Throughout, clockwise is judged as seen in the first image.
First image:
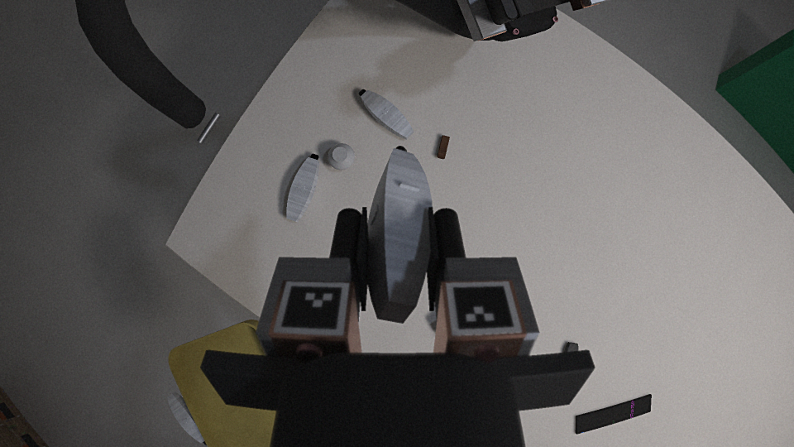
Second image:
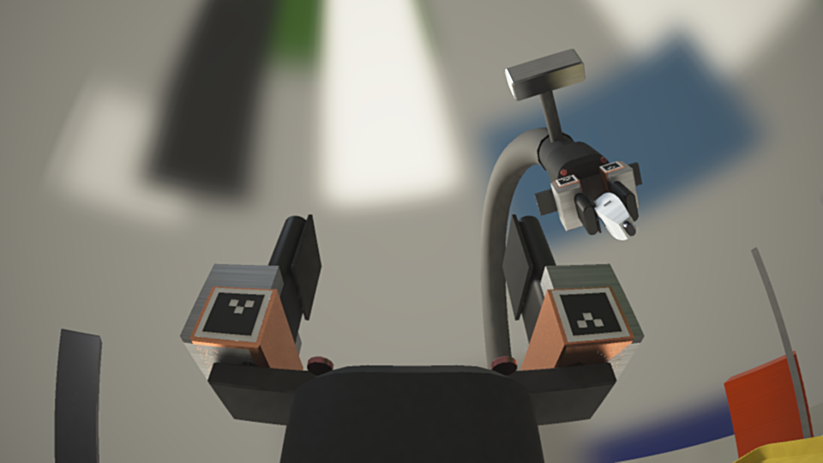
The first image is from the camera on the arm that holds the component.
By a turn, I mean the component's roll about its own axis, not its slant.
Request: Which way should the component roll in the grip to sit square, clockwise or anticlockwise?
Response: Anticlockwise
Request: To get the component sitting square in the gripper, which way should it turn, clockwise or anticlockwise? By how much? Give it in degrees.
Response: 19 deg anticlockwise
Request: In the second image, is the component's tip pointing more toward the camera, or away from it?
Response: Toward
